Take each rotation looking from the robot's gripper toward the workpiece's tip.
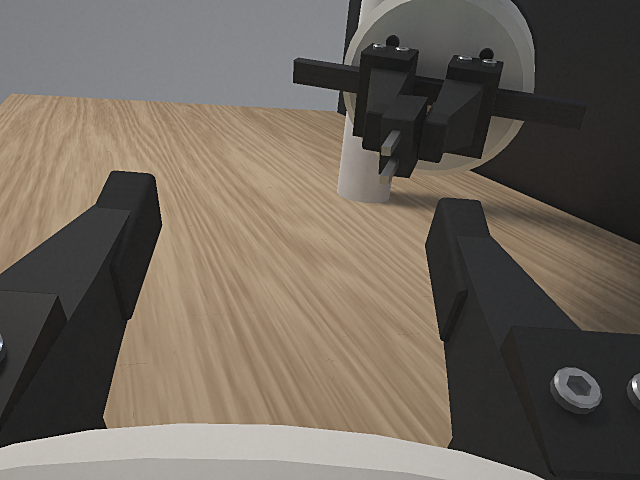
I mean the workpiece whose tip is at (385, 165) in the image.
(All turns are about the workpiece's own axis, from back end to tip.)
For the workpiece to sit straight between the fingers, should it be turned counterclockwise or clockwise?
counterclockwise
